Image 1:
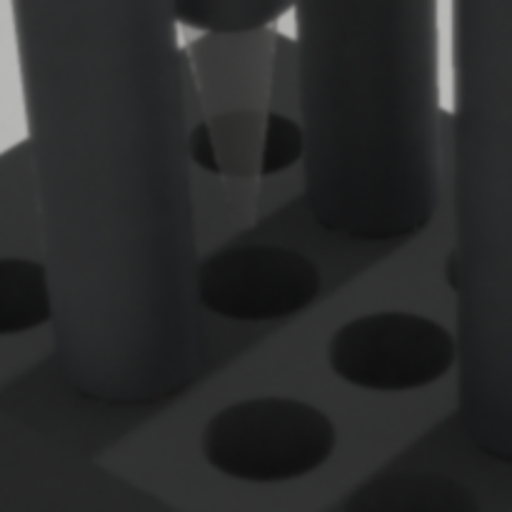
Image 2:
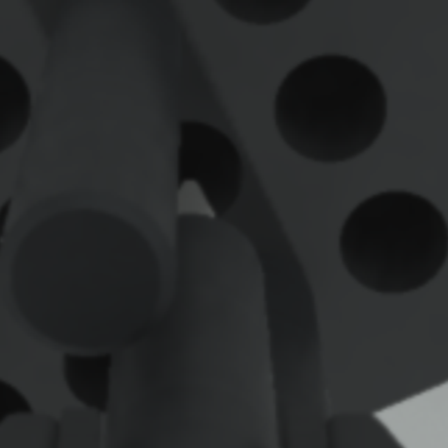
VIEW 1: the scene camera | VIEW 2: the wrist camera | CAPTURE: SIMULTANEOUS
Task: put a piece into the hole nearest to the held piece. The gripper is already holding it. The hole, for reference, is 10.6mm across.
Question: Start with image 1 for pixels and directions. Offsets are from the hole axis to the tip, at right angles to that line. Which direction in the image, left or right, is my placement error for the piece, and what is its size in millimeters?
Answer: Left, 0.7 mm
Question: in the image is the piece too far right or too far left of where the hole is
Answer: too far left
